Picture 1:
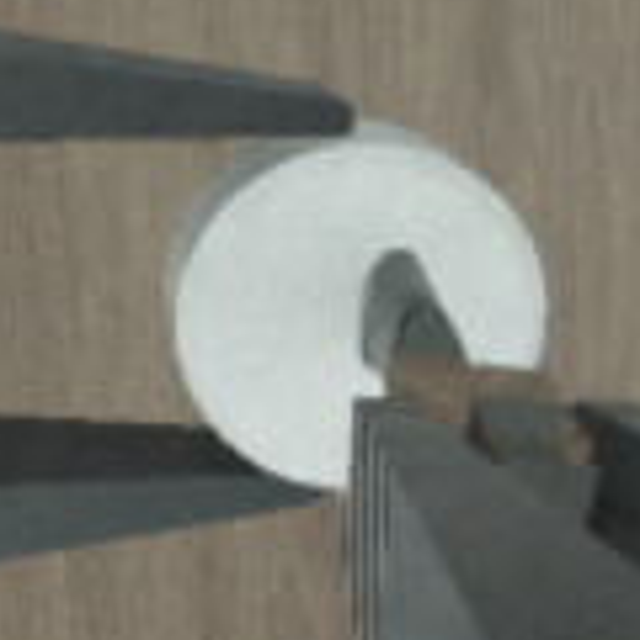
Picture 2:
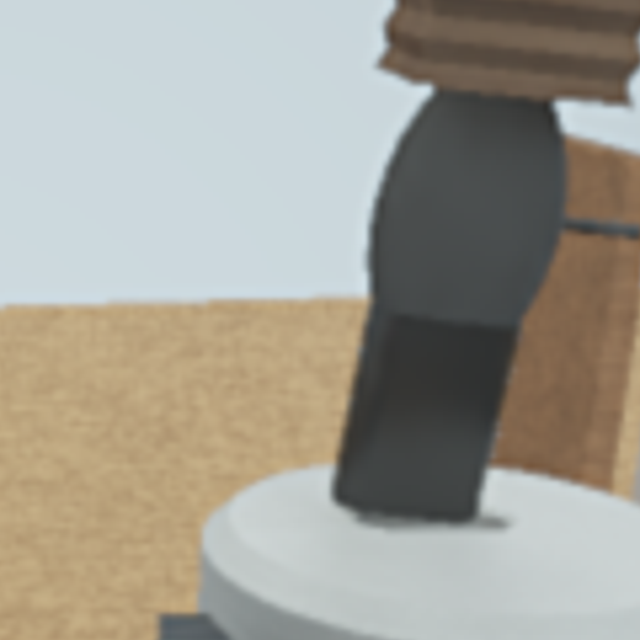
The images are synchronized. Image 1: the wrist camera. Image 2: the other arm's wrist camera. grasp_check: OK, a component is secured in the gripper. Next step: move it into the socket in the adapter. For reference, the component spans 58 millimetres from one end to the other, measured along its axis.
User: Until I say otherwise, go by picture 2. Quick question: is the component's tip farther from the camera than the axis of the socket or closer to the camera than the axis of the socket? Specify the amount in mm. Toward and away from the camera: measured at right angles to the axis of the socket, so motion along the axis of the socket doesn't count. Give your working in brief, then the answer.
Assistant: Picture 2: leading end at (401, 508), socket at (432, 516)
Picture 1: leading end at (391, 297), socket at (389, 318)
Let g be the gap along the axis, d the offset away from picture 2's camera, and s the offset to the right in picture 2
s ≈ -2.4 mm
In picture 2 it looks 0.4 mm out along the axis: 0.95 g + 0.31 d = 0.4
In picture 1 it looks -1.8 mm out along the axis: 0.36 g + 0.78 d + 0.52 s = -1.8
Solving: g = 0.8 mm, d = -1.1 mm
Answer: 1.1 mm closer

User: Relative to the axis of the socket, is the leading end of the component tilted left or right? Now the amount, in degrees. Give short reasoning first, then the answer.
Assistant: Leading end at (401, 508)
30 mm back along its center line: (485, 136)
If it were straight, that would be at (439, 132)
The difference has a component of 45.8 px right
At about 14.07 px/mm, that's 45.8 / 14.07 = 3.3 mm
Its tail end leans asin(3.3 / 30) = 6° that way, so its leading end points left
Answer: 6° left

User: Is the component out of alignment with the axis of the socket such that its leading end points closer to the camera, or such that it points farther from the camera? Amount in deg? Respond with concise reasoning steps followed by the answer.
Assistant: If it were straight, the component would be seen about 72° from end-on
It's seen about 72° from end-on
Its tail end leans 72 - 72 = 0°
Answer: 0°

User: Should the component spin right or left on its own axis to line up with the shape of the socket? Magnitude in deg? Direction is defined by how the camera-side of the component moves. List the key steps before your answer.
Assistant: Across its leading end, its midline runs from (332, 500) to (471, 517)
Matched to the socket, that would run from (333, 502) to (469, 515)
So it's rolled about 4° left
Answer: 4° right

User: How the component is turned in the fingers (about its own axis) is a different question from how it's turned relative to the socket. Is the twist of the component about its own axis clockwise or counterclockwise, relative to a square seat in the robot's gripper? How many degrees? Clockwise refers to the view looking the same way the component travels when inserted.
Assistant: 4° clockwise

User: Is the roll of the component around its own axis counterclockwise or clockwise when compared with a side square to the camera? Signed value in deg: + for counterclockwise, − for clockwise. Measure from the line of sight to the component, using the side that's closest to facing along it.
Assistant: +16
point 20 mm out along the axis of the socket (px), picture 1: (433, 379)
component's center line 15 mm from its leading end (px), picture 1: (416, 354)
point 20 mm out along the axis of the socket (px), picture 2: (458, 273)
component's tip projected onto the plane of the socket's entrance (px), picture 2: (400, 517)
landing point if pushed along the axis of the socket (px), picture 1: (389, 295)
